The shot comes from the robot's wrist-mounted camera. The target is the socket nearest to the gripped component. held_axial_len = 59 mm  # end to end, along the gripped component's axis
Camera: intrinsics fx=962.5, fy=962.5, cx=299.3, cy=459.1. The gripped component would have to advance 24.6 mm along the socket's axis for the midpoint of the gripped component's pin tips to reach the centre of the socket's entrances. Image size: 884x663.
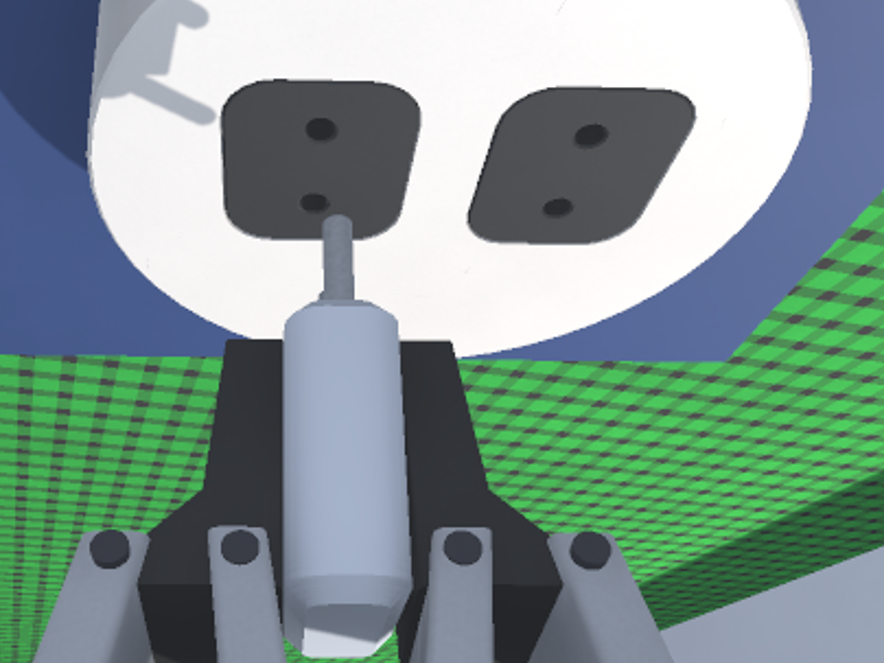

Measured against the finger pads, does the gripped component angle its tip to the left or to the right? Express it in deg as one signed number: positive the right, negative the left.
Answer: 0
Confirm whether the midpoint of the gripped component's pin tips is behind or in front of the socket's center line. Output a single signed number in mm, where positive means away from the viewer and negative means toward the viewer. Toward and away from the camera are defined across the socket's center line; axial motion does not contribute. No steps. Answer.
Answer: -8.0
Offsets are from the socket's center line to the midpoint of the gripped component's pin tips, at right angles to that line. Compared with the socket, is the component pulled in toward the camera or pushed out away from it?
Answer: Pulled in
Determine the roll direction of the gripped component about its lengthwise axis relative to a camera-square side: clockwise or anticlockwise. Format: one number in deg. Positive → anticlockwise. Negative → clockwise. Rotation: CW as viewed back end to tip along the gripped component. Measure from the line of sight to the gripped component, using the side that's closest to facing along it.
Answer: -4
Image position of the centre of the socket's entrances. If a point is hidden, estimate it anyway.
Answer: (316, 169)
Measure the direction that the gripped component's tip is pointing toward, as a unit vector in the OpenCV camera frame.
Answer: [-0.01, -0.91, 0.41]
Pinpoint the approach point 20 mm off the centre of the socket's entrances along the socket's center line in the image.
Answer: (319, 265)
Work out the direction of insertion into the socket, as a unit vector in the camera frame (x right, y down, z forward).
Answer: [-0.01, -0.92, 0.40]
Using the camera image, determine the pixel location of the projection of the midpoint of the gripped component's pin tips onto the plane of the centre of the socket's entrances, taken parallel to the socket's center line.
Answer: (329, 136)
